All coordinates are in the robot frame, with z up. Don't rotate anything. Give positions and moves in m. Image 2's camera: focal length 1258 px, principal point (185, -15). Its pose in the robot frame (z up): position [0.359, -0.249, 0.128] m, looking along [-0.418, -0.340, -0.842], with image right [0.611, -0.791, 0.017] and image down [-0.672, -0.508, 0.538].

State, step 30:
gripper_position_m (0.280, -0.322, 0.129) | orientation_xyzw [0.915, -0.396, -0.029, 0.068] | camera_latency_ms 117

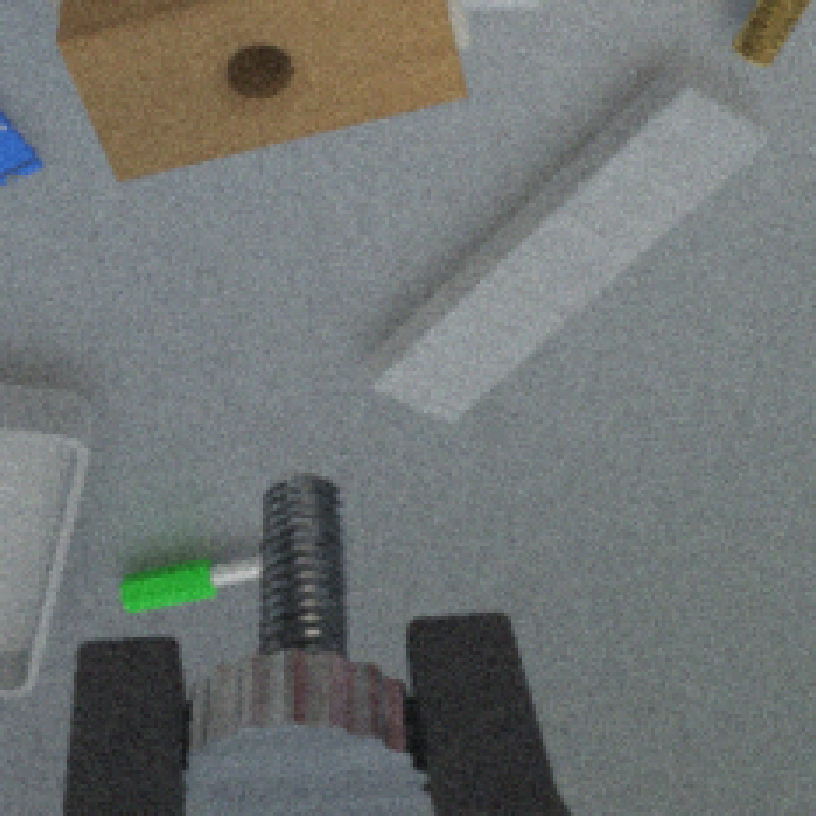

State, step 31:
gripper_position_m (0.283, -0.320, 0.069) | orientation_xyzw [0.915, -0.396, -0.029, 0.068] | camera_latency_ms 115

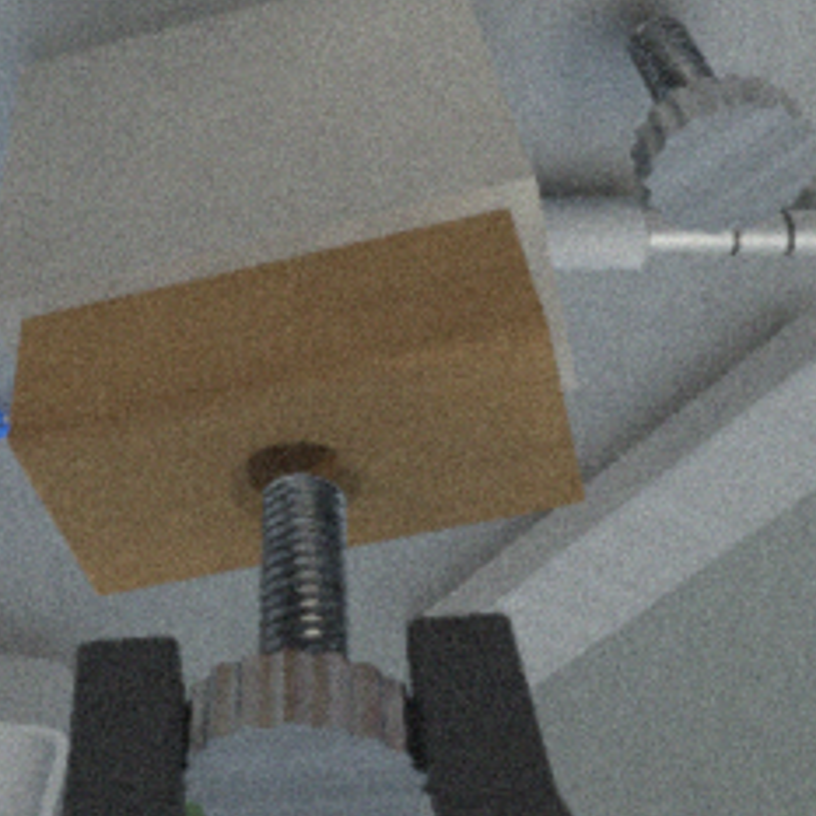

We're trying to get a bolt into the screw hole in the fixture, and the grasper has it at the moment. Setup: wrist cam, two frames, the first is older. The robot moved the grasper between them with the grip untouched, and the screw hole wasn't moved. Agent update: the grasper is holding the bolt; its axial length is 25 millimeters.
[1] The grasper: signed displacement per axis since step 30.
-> (0.003, 0.002, -0.060)
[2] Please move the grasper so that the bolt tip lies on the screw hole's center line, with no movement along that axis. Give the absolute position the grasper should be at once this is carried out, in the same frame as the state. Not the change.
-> (0.282, -0.320, 0.069)
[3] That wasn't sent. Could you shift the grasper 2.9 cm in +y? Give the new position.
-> (0.283, -0.291, 0.069)
